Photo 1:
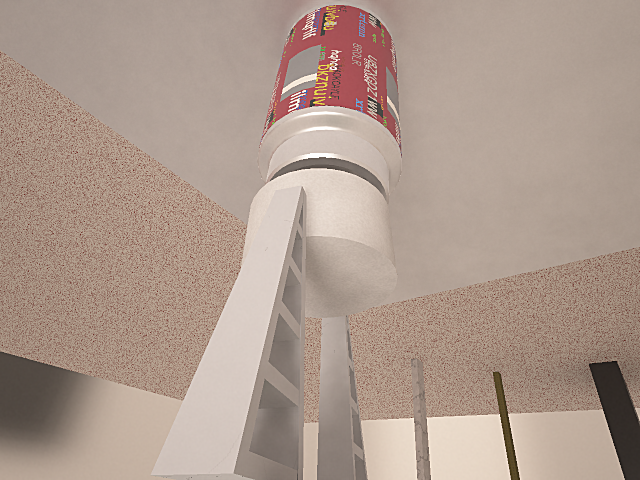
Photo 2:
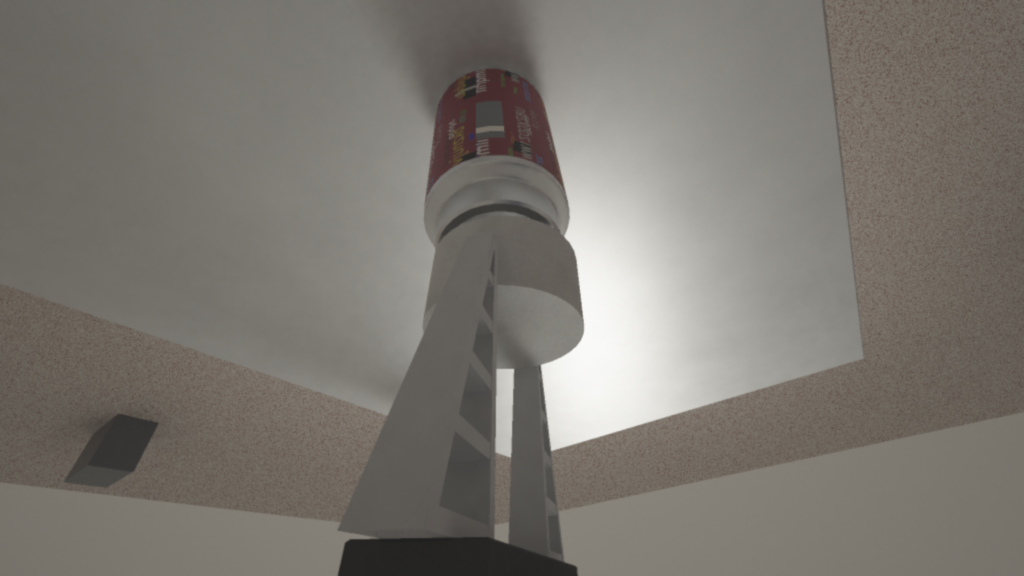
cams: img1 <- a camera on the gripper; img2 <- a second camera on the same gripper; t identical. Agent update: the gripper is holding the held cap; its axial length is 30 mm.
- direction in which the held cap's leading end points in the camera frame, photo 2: [0.01, -0.80, 0.60]
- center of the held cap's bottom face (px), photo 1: (319, 219)
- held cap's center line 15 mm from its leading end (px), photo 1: (318, 250)
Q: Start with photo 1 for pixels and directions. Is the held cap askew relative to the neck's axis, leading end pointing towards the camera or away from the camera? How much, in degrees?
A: 2.9° away
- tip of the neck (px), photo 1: (326, 201)
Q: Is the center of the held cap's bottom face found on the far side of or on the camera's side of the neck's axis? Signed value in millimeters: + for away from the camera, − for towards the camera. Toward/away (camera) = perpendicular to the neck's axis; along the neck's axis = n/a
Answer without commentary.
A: 1
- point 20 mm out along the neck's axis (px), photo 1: (322, 241)
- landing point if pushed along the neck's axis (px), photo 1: (321, 202)
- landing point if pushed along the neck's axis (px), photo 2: (504, 251)
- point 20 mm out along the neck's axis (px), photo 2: (501, 290)
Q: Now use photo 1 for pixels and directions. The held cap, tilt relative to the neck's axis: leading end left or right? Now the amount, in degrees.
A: 3.9° left
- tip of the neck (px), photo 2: (499, 252)
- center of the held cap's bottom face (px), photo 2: (505, 267)
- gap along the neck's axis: 9 mm
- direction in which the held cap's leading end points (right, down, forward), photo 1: [0.01, -0.80, 0.60]
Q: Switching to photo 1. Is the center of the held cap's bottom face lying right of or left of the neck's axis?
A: left
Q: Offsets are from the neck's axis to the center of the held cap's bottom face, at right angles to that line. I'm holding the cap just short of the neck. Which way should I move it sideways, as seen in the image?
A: Right.
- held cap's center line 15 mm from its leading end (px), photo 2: (504, 299)
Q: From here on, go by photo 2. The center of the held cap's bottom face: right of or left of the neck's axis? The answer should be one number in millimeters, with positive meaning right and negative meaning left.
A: 2
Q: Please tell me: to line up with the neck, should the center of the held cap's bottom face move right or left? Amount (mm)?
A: 2 mm left
